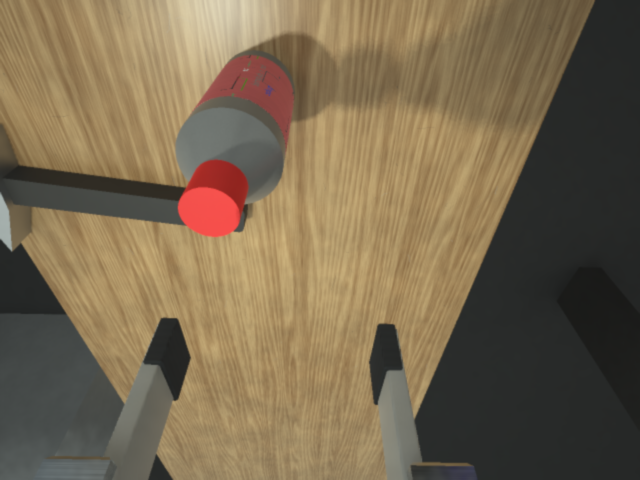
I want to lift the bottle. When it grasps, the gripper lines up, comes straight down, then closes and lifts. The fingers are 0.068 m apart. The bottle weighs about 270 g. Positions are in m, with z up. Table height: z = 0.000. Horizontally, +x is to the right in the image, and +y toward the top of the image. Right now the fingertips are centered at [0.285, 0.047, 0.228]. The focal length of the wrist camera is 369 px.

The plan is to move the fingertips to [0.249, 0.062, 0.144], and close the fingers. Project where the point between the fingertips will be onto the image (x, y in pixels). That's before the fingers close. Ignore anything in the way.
[221, 182]

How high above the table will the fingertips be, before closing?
0.144 m

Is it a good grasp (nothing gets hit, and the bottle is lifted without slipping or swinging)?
Yes.

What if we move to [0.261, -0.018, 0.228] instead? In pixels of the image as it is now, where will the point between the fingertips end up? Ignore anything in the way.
[238, 421]

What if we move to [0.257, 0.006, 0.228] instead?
[222, 396]

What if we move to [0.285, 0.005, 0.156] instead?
[295, 278]

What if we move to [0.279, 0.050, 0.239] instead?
[258, 361]
